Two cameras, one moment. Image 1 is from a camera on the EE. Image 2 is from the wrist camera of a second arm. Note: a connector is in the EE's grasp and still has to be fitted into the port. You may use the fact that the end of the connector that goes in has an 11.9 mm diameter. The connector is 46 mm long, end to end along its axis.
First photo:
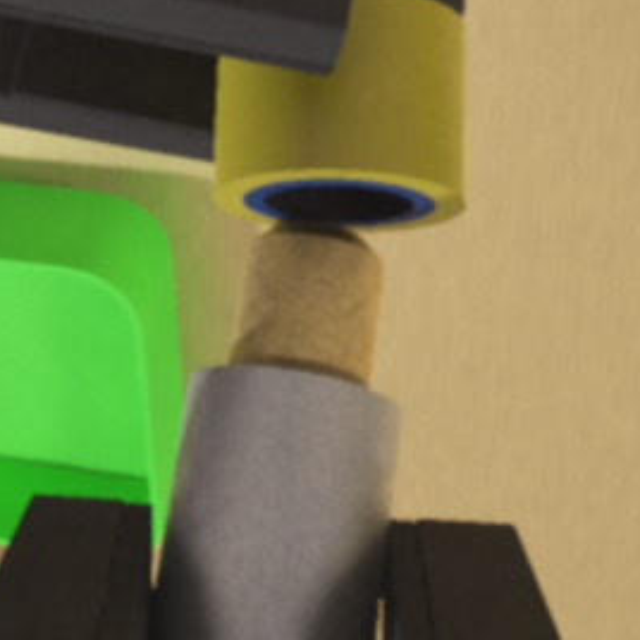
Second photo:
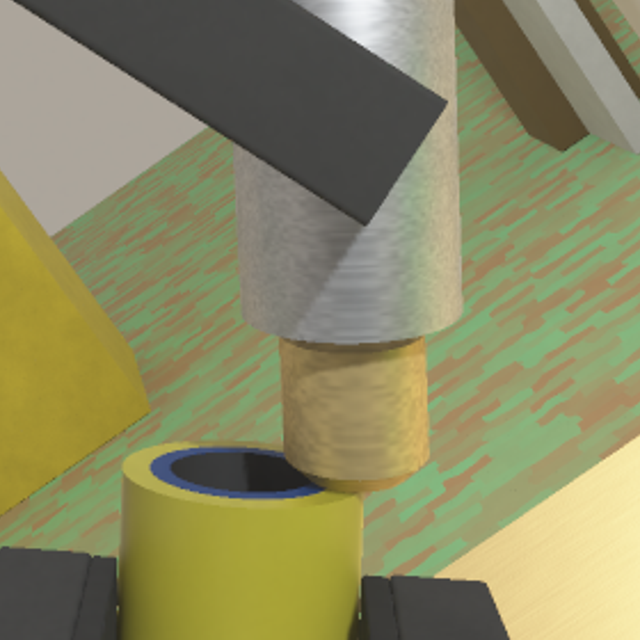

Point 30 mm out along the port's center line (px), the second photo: x=255, y=116
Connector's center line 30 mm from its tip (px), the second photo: x=342, y=116
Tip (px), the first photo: x=318, y=238

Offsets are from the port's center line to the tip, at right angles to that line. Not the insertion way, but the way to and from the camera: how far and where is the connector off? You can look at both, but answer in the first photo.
9.3 mm too far from the camera
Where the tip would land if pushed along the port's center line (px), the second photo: x=356, y=481
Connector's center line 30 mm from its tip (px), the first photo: x=266, y=594
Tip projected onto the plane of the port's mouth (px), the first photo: x=318, y=229
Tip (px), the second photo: x=356, y=472
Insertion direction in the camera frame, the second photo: [-0.03, 1.00, 0.04]

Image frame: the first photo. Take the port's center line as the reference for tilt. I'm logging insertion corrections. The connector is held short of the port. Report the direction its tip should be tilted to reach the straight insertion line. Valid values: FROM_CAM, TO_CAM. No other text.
TO_CAM

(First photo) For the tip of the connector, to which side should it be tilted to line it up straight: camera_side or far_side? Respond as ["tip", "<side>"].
["tip", "camera_side"]
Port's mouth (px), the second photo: x=242, y=471
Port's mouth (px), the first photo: x=338, y=203

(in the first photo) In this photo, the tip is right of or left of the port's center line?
Left

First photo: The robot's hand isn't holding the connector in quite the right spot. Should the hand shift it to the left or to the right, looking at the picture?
It should shift it to the right.
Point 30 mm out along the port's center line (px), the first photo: x=330, y=590

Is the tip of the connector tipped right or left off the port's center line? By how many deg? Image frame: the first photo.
Right, 6°

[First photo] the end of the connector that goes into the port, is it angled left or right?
right
